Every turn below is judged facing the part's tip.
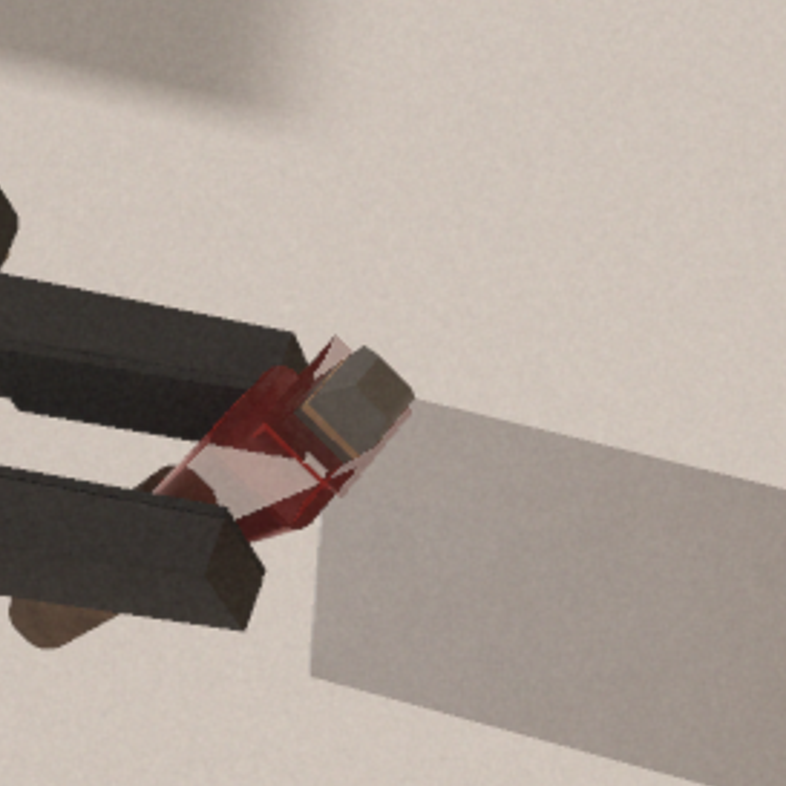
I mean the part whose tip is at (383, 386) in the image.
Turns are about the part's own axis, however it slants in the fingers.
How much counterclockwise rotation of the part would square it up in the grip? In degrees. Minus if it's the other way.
19
